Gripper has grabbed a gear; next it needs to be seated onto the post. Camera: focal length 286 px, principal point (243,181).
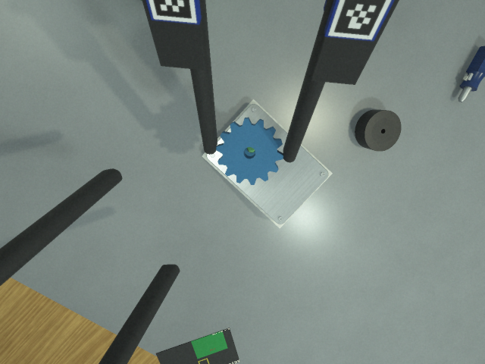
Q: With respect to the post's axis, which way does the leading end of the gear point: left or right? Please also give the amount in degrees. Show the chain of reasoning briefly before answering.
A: Leading end at (250,150)
10 mm back along its center line: (249,153)
If it were straight, that would be at (250,149)
The difference has a component of 0.7 px left
At about 1.6 px/mm, that's 0.7 / 1.6 = 0.4 mm
Its rear end leans asin(0.4 / 10) = 2° that way, so its leading end points right
Final answer: 2° right
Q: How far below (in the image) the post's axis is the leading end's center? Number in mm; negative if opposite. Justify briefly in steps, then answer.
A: Leading end at (250,150), post at (251,146)
Gap along the axis ≈ 19.6 mm
Pushed straight on, it lands at (250,151)
Its miss has a component of 5.4 px down in the image
Scale that way ≈ 1.39 px/mm
Offset = 5.4 / 1.39 = 3.9 mm
Final answer: 3.9
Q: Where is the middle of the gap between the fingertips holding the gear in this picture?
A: (249,151)
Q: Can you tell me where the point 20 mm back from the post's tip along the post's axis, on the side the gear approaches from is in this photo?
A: (251,144)
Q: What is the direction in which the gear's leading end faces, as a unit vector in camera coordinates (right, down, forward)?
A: [0.07, -0.31, 0.95]
